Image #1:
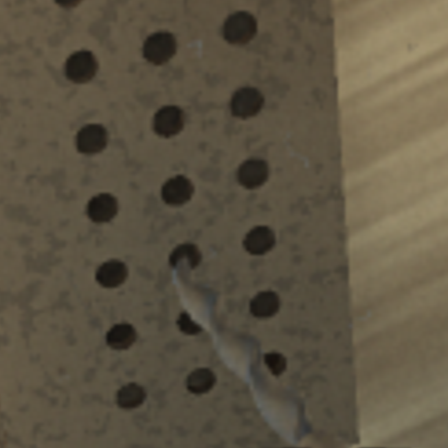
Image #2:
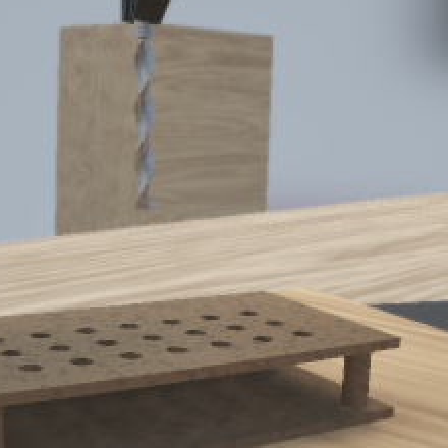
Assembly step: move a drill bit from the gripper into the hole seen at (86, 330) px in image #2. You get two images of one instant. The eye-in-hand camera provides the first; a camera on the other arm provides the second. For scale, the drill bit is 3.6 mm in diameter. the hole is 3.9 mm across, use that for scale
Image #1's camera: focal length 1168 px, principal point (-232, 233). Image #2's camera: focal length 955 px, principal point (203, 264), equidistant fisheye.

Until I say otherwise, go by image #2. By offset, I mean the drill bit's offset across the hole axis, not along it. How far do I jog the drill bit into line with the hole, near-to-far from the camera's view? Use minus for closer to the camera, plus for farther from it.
-2.8 mm
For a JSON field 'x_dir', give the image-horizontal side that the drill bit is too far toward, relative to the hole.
right
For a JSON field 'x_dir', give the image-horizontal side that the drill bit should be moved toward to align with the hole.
left
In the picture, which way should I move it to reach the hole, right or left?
left
